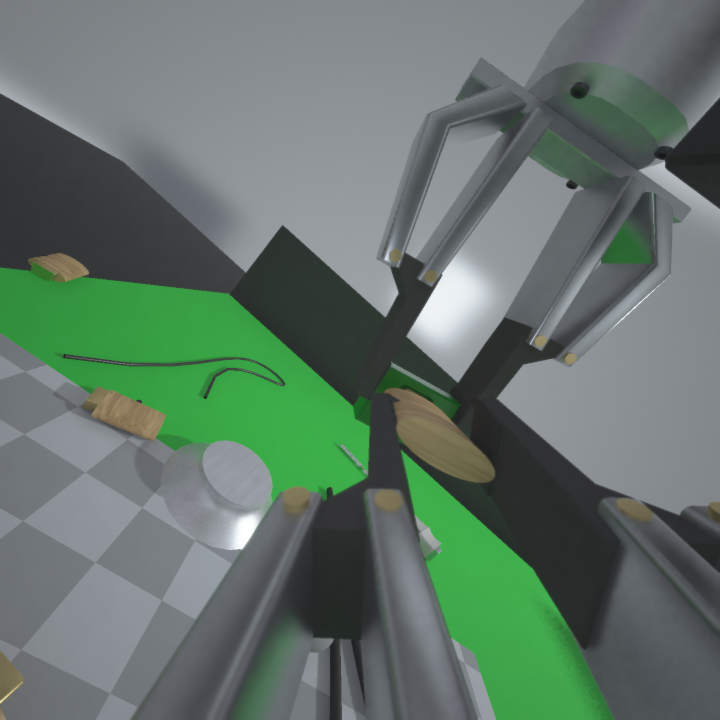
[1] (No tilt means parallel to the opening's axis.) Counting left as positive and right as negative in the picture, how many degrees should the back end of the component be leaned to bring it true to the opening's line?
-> -4°
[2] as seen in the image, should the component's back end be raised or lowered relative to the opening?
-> it should be lowered.
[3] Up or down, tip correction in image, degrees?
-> Up 6°
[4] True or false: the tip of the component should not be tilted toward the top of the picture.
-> False
